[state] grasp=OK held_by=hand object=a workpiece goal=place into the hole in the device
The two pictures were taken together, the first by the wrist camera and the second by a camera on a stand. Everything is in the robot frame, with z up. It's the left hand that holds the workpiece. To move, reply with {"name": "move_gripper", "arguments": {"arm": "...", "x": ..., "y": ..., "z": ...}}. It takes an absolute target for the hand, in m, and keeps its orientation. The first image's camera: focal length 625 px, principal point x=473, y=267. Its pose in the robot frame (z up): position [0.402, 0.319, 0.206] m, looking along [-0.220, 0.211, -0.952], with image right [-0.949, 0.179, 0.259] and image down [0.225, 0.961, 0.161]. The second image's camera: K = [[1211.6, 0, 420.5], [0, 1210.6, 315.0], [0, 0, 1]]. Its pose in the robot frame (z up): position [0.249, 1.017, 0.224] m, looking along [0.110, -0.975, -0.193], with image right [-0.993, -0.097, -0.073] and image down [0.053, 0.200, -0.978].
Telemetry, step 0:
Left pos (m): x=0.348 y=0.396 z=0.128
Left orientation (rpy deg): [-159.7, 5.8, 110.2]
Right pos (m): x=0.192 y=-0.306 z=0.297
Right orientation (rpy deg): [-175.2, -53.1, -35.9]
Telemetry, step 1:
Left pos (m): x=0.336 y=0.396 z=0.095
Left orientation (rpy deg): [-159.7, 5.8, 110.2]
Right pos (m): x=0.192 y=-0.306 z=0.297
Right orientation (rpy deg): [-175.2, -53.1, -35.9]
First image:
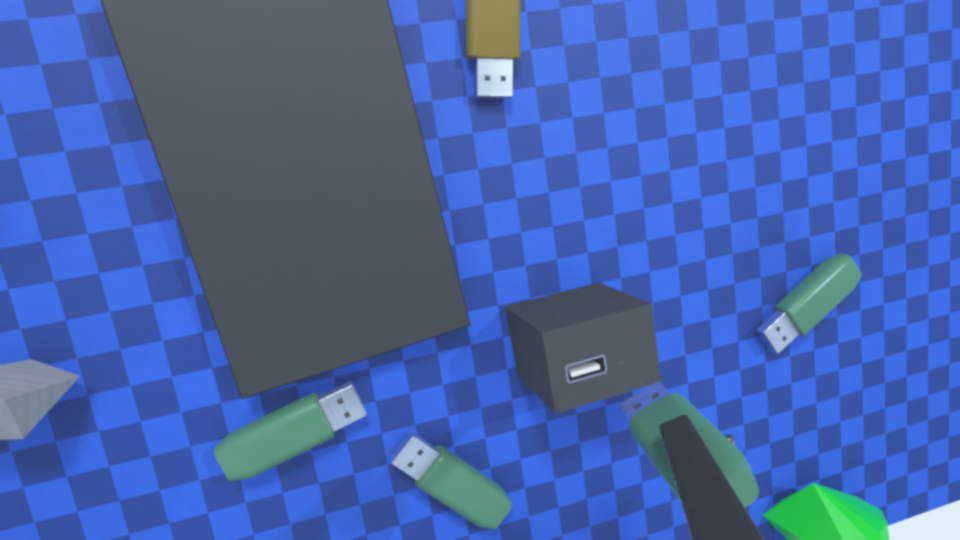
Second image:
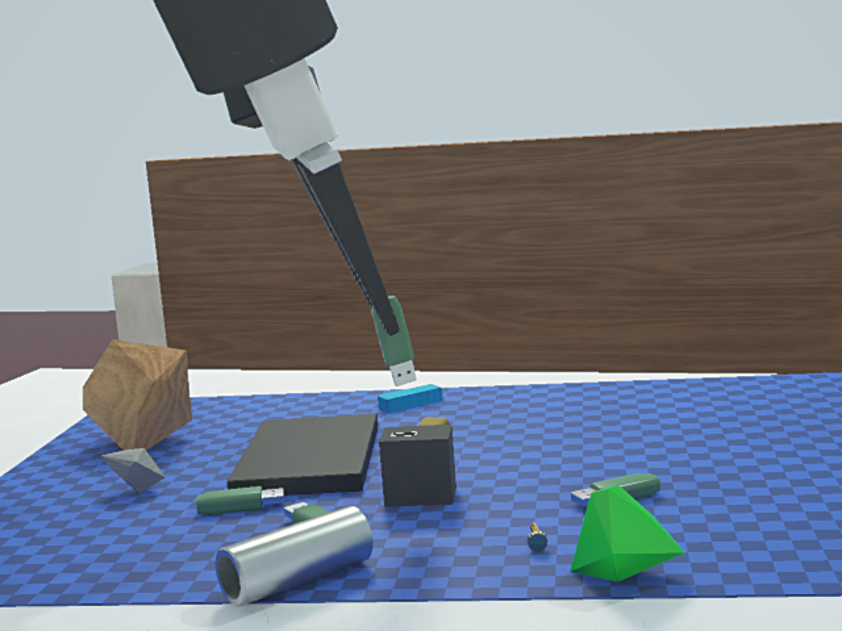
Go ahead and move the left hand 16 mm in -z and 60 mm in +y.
{"name": "move_gripper", "arguments": {"arm": "left", "x": 0.336, "y": 0.456, "z": 0.079}}

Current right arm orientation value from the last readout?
[-175.2, -53.1, -35.9]
